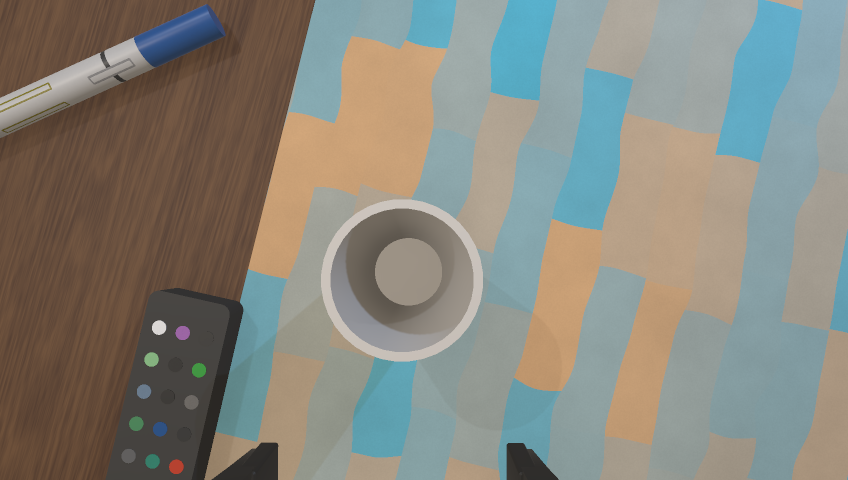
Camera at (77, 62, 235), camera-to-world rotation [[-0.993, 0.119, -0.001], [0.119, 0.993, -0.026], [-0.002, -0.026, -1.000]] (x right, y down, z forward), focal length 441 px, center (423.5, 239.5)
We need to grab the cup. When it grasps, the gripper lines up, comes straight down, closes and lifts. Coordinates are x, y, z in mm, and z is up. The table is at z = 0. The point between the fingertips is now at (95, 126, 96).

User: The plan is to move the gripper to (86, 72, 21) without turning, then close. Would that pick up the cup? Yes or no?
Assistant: Yes
